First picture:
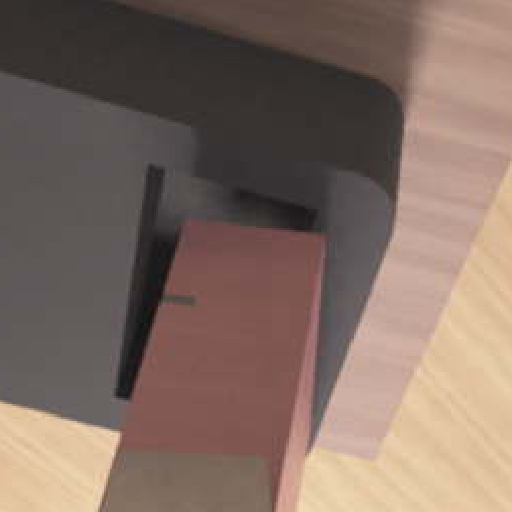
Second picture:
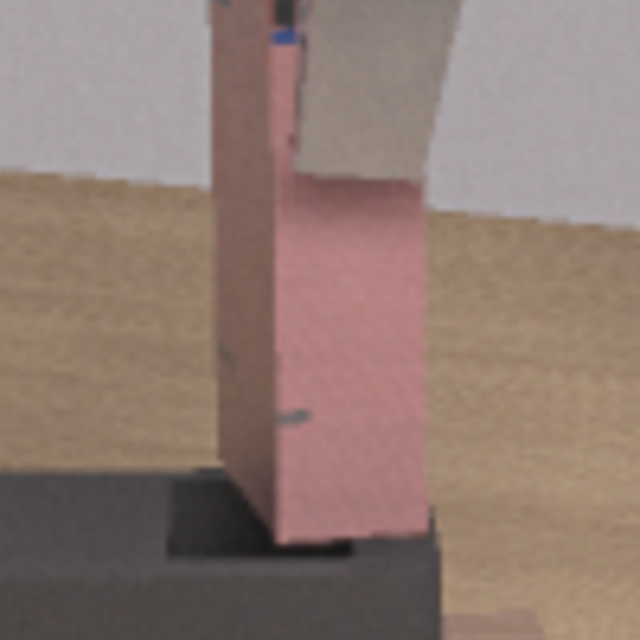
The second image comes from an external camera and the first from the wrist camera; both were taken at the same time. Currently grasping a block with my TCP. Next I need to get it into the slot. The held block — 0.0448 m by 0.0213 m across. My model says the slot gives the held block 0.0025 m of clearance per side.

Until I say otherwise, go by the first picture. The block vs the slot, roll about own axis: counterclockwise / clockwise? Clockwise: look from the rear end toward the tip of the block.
Counterclockwise

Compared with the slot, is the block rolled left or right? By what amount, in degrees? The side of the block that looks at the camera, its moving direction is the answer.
Left, 11°

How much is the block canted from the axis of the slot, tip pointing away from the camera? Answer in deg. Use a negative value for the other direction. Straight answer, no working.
-3

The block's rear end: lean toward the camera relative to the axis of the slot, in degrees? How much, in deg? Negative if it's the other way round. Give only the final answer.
-3
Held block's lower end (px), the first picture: (253, 336)
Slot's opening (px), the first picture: (205, 313)
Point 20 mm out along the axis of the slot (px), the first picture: (184, 393)
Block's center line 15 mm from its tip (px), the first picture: (239, 401)
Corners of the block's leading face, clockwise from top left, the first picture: (186, 217), (325, 233), (309, 434), (195, 420)
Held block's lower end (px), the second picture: (319, 495)
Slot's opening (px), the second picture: (258, 517)
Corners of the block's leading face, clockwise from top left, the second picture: (217, 459), (355, 449), (427, 532), (279, 544)
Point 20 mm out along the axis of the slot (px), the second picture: (257, 382)
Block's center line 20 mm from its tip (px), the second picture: (317, 361)
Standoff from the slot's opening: 3.1 mm
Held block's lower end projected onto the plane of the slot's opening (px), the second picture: (319, 516)
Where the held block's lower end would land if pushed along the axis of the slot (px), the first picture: (256, 324)
